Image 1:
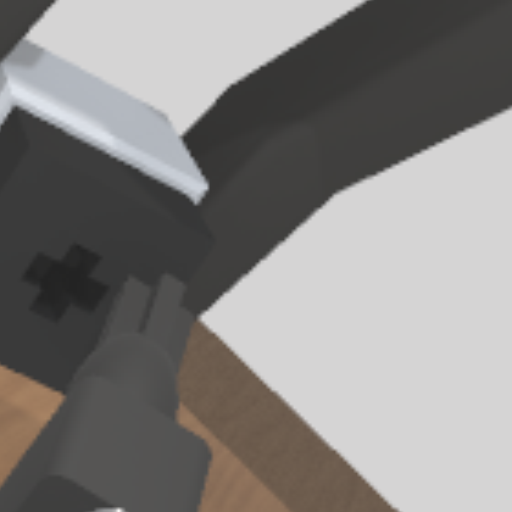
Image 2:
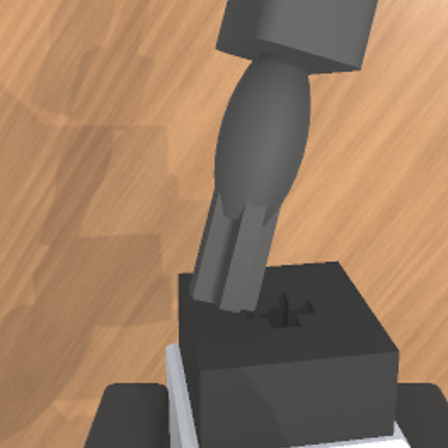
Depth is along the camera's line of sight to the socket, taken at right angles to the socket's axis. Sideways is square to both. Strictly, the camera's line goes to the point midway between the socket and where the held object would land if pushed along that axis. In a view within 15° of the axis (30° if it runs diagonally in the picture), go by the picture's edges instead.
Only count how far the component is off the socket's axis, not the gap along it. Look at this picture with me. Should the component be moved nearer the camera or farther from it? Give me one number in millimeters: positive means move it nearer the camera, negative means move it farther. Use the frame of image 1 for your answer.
+3.4 mm
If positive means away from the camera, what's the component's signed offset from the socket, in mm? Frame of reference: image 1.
+3.4 mm
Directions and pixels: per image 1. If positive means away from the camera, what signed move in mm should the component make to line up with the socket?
-3.4 mm
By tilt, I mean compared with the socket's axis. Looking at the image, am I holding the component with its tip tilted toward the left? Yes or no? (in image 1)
No
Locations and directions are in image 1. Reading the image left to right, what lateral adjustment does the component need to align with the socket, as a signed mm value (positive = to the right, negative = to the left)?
-7.0 mm
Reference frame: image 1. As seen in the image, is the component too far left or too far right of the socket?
Too far right
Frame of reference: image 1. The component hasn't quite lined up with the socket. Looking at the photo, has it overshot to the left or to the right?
It has overshot to the right.
